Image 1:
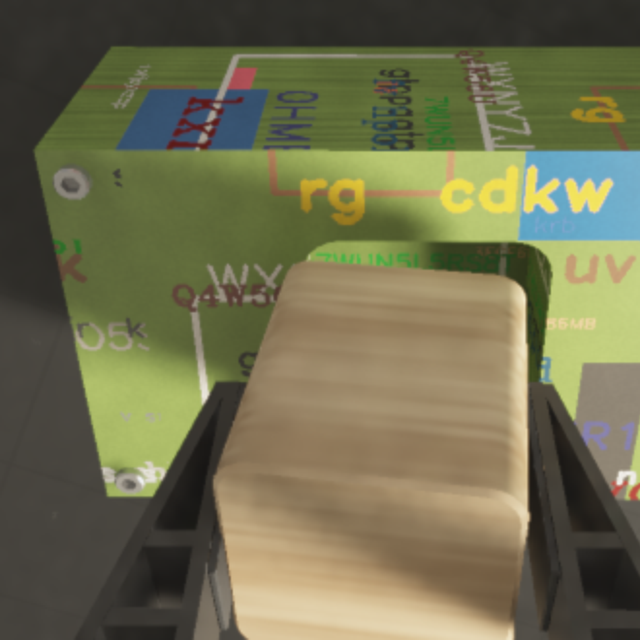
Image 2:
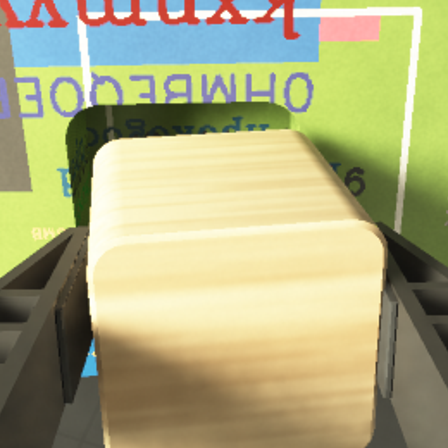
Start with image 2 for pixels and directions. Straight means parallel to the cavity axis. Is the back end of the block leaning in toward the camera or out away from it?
toward

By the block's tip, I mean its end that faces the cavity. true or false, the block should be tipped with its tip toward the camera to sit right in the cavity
true

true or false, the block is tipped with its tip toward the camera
false

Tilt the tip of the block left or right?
Right

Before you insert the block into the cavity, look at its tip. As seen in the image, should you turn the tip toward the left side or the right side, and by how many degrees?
The right side, 7 degrees

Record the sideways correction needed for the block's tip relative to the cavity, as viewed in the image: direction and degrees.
Right, 7°

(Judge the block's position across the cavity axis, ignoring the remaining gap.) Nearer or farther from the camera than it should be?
farther

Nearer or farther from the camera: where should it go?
nearer

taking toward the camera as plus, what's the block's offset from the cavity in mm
-1.7 mm

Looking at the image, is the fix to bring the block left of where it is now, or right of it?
The fix is to bring it left.

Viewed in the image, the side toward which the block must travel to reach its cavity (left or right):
Left

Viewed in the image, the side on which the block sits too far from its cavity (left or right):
Right
